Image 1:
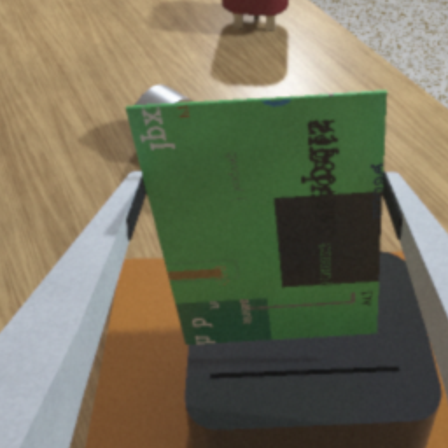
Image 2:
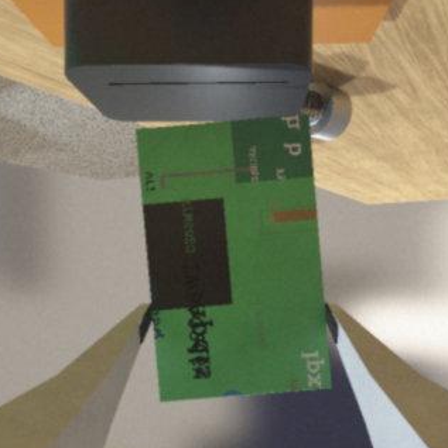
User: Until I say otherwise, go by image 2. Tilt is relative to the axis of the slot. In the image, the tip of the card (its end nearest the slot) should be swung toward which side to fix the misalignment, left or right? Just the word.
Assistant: right
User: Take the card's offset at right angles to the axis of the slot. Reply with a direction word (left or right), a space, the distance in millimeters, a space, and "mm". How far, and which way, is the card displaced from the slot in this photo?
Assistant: right 7.3 mm
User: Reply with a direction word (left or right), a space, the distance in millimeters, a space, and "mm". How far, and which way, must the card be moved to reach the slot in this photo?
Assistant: left 7.3 mm
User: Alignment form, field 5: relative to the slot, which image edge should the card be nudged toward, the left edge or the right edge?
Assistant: Left edge
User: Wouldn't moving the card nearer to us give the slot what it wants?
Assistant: Yes
